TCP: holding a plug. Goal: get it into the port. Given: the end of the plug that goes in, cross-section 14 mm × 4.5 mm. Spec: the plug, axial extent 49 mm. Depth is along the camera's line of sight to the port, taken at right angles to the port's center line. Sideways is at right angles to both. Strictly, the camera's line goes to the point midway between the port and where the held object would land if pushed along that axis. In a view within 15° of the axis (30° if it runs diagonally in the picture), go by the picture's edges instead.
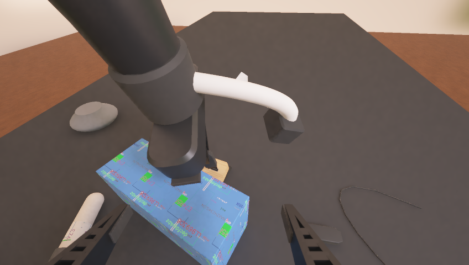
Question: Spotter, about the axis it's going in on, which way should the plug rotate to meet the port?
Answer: Clockwise
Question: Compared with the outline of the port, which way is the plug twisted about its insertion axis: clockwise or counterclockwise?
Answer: It's twisted counterclockwise.
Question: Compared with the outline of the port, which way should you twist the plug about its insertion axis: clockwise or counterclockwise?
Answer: Twist it clockwise.
